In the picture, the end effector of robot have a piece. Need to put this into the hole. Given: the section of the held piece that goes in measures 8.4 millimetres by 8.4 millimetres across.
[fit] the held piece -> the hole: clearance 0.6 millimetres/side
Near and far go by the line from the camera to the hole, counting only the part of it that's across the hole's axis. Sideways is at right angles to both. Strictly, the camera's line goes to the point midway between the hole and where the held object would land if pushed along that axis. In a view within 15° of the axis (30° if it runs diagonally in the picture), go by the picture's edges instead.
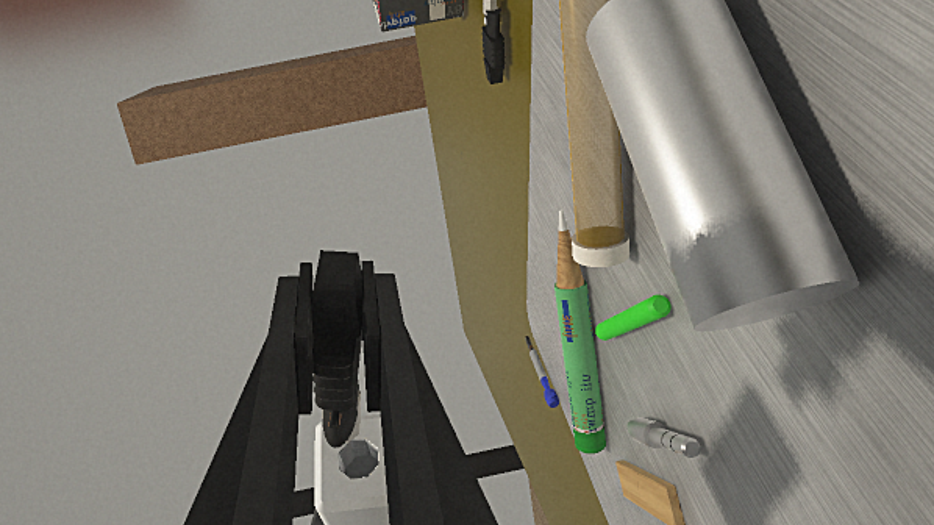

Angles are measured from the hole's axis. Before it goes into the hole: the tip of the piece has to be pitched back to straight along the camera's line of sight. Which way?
Away from the lens

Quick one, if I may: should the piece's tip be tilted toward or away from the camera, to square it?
Away

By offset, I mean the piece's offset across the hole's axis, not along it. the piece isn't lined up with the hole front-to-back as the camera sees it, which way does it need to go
forward, toward the camera

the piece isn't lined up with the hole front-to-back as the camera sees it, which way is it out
back, away from the camera

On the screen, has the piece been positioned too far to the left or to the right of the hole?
It has been positioned too far to the left.

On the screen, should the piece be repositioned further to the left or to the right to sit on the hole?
It should be repositioned further to the right.

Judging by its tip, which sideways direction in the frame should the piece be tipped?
Right

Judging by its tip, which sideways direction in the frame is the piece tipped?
Left
